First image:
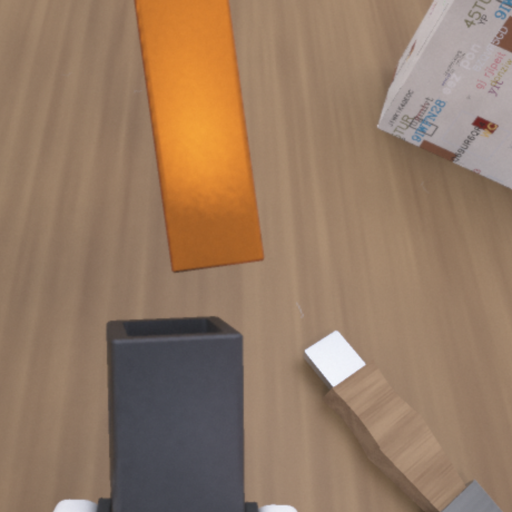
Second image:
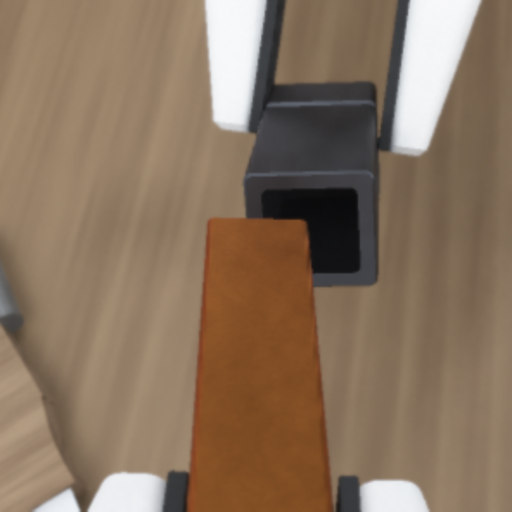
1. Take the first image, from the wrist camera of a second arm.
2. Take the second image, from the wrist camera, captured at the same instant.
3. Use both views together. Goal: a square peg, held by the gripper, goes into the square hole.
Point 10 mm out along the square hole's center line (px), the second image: [306, 265]
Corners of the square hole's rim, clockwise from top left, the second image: [260, 189], [357, 187], [361, 272], [267, 274]

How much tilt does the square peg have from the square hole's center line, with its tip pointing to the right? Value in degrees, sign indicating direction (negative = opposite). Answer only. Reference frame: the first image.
7.1

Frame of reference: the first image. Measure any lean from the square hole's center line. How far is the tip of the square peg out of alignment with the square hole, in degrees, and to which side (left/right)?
7.1 degrees, right
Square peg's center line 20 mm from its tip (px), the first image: [198, 139]
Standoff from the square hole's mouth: 9.3 mm
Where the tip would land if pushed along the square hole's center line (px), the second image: [262, 228]

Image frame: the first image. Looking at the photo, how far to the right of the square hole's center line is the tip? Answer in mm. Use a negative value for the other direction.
7.3

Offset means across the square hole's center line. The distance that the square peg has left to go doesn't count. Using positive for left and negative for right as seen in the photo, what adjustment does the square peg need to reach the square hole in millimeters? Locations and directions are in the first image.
+7.3 mm
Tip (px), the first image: [216, 266]

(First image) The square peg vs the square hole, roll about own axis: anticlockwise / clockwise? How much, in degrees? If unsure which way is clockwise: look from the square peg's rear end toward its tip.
7.4° clockwise
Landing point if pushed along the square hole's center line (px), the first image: [216, 325]
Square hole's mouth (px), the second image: [311, 231]
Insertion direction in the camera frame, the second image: [0.03, -0.35, 0.94]
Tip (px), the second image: [255, 259]
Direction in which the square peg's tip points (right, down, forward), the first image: [0.14, 0.99, 0.02]
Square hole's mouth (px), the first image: [170, 326]
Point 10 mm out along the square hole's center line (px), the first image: [169, 263]

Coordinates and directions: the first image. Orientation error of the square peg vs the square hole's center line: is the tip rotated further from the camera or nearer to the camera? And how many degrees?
3.5° nearer

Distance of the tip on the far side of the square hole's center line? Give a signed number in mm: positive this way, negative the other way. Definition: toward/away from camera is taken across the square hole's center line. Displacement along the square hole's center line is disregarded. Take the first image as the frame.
0.5
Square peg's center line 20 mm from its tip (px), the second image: [256, 350]

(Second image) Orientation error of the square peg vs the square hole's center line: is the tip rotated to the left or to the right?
Left

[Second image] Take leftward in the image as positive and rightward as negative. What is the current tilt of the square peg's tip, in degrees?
7.3°
